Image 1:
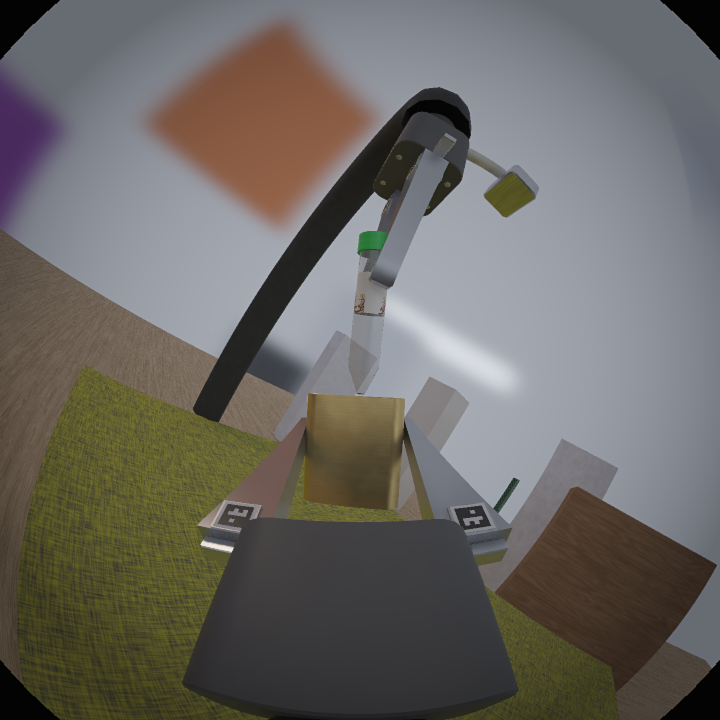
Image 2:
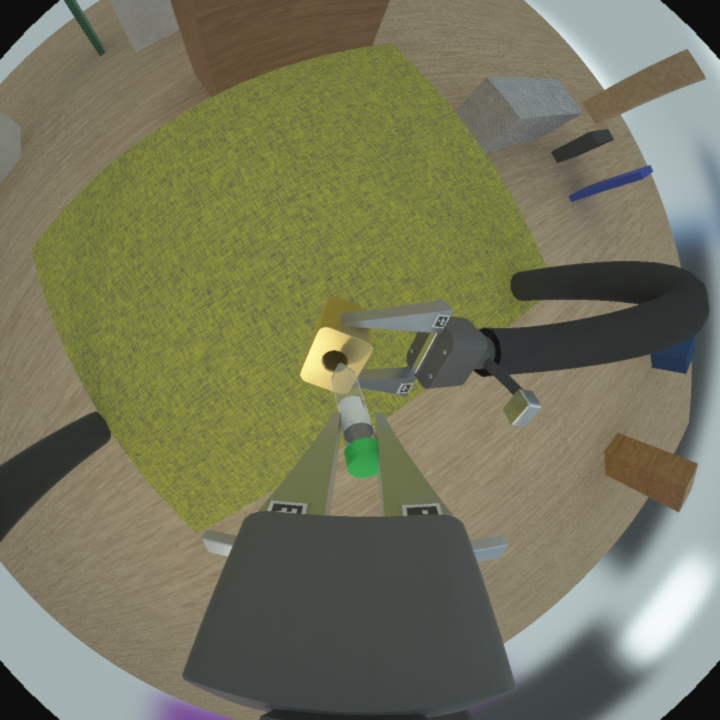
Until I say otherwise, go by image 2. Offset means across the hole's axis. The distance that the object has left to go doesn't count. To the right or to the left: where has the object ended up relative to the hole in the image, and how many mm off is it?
To the right, 5.2 mm

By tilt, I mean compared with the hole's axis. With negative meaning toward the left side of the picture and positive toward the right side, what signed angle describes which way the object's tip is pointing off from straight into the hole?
-12°

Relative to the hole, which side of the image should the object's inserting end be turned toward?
Right

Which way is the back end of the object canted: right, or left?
It's canted right.

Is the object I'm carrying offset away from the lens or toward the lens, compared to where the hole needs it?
It's offset away from the lens.

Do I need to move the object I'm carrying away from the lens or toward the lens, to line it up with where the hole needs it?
I need to move it toward the lens.
